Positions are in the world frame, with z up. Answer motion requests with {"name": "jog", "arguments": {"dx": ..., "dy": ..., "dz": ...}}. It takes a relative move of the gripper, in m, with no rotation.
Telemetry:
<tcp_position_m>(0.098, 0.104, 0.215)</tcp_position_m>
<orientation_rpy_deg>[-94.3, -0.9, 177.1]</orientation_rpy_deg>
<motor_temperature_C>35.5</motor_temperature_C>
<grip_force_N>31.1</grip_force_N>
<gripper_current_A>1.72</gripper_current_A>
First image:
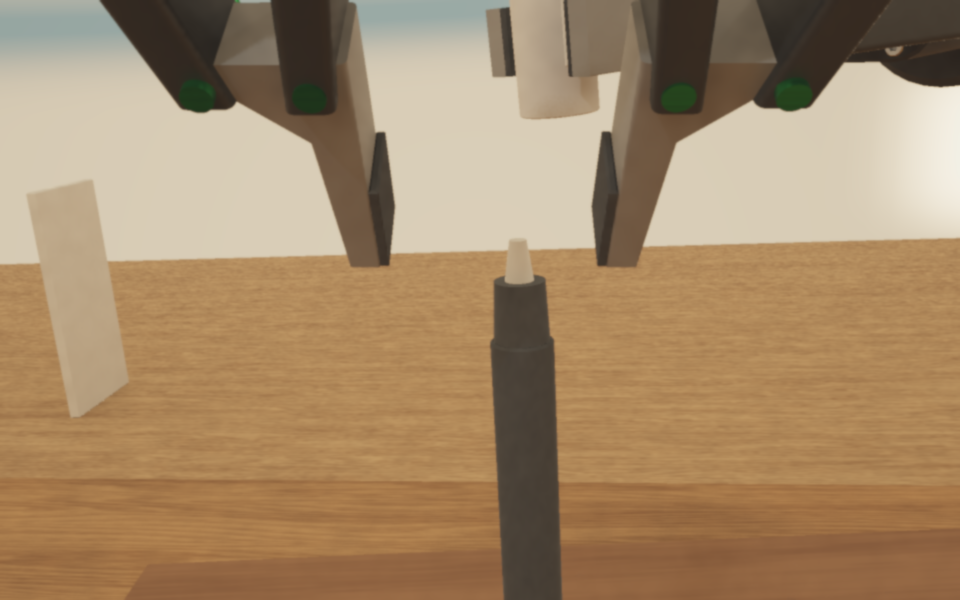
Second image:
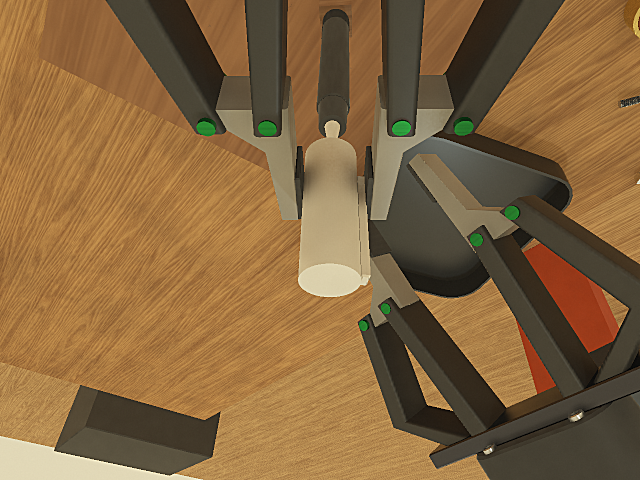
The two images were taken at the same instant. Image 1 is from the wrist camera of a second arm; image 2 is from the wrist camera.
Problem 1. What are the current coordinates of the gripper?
(0.098, 0.104, 0.215)
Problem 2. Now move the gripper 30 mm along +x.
{"name": "jog", "arguments": {"dx": 0.030, "dy": 0.000, "dz": 0.000}}
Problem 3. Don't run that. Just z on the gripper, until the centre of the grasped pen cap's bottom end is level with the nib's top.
{"name": "jog", "arguments": {"dx": 0.000, "dy": 0.000, "dz": -0.026}}
